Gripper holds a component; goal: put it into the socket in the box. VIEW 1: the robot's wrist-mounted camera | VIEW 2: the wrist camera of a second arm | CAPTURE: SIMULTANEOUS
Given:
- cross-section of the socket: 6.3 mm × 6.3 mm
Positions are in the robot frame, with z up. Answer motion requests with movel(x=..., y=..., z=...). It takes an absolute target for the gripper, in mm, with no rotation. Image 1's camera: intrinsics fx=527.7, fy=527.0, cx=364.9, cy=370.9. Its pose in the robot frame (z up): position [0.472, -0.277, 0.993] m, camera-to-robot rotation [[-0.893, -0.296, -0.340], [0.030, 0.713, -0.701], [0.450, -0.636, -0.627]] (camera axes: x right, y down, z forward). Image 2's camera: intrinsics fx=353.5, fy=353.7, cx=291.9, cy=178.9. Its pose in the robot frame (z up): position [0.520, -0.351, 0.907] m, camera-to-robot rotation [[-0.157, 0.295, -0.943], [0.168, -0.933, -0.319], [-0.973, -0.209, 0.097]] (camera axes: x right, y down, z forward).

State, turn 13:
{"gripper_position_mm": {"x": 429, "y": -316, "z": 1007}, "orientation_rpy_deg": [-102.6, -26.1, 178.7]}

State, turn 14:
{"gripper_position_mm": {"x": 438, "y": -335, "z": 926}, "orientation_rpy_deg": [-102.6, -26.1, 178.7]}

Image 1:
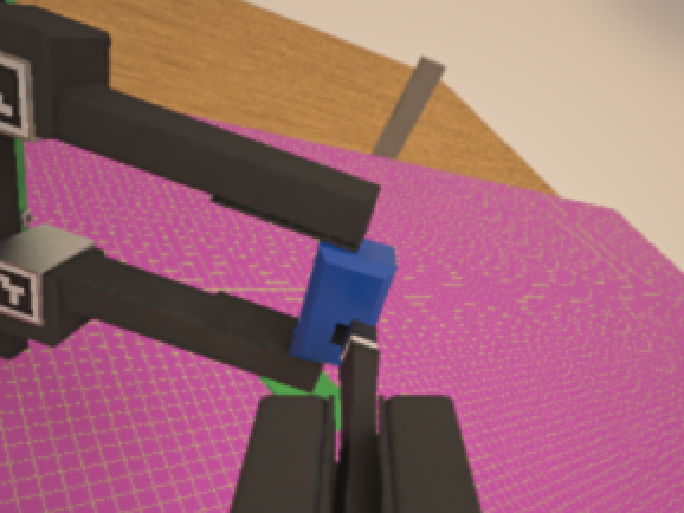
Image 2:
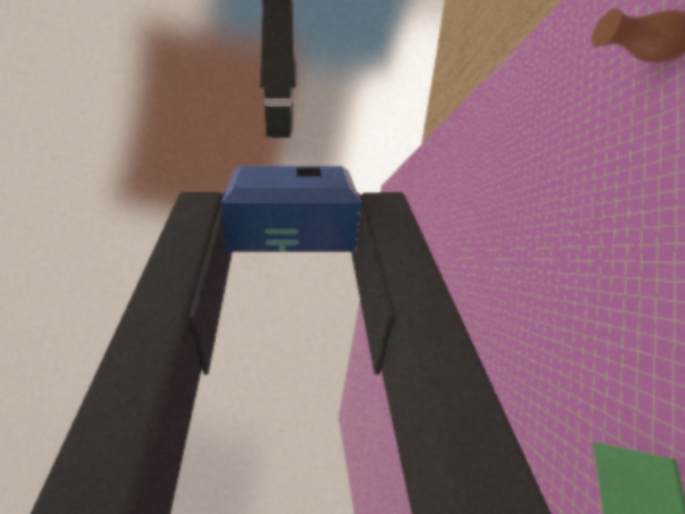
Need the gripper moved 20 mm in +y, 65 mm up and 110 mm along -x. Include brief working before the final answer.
Now at {"x": 438, "y": -335, "z": 926}
Move by {"x": -110, "y": 20, "z": 65}
x: 438 - 110 = 328
y: -335 + 20 = -315
z: 926 + 65 = 991
Answer: movel(x=328, y=-315, z=991)
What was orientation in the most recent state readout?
[-102.6, -26.1, 178.7]
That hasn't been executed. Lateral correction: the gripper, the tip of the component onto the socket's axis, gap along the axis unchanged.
movel(x=439, y=-334, z=919)
